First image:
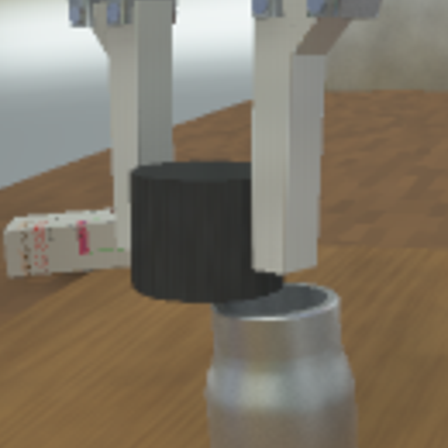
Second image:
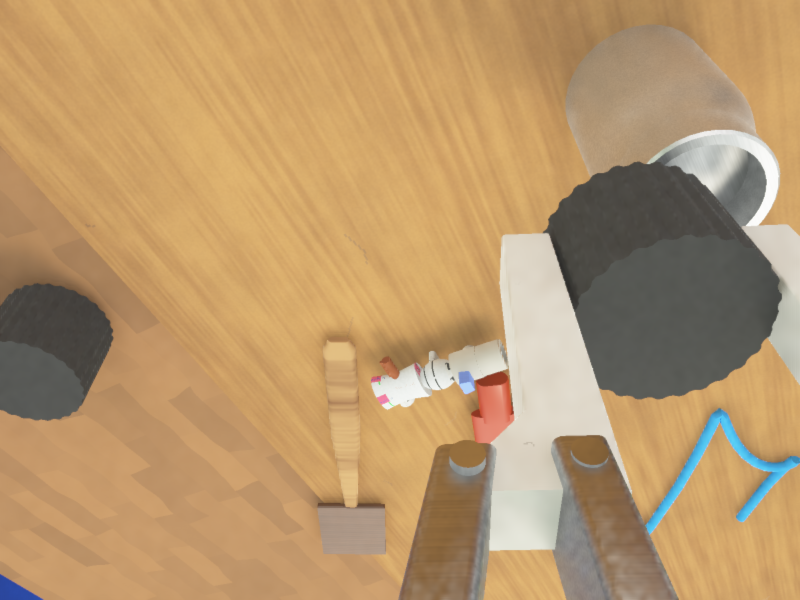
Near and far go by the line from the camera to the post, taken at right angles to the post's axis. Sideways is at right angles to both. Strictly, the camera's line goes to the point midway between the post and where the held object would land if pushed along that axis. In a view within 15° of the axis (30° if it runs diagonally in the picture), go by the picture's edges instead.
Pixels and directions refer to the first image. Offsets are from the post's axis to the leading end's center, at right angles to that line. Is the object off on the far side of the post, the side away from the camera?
Yes
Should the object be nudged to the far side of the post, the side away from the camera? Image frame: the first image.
No
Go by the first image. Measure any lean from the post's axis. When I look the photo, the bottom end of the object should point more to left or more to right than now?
right
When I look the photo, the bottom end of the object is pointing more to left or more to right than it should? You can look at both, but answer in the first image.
left
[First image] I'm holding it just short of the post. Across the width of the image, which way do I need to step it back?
To the right.
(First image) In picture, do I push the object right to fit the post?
Yes
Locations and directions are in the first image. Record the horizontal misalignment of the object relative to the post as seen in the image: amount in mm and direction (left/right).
15.8 mm left
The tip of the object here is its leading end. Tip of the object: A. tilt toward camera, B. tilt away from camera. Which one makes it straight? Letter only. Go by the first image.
B
